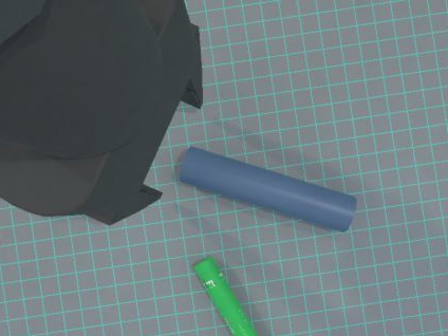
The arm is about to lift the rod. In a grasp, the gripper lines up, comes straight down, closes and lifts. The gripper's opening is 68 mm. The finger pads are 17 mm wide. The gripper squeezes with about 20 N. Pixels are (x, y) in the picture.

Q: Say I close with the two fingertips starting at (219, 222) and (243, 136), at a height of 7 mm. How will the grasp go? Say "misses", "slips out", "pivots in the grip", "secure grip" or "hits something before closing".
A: secure grip
